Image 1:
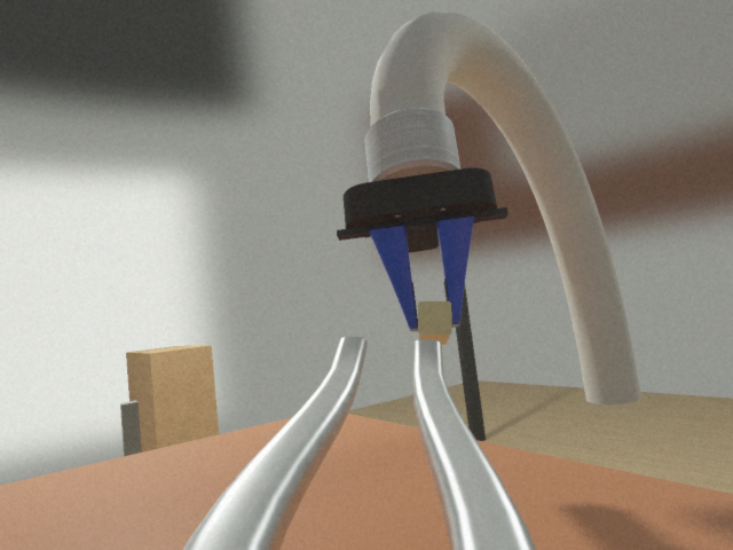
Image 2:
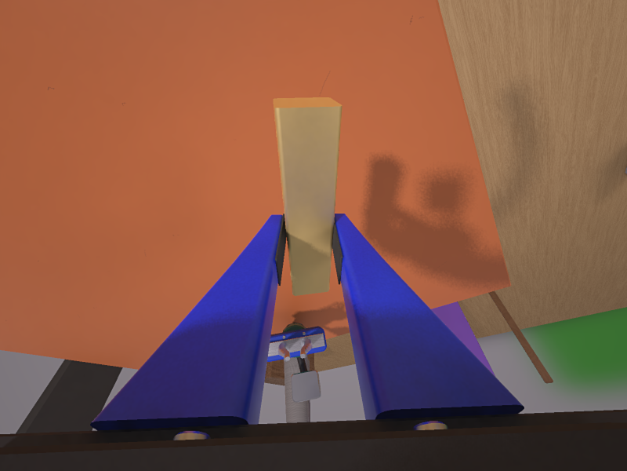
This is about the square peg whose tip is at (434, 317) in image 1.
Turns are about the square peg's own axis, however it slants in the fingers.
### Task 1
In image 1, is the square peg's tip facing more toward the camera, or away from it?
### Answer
Toward
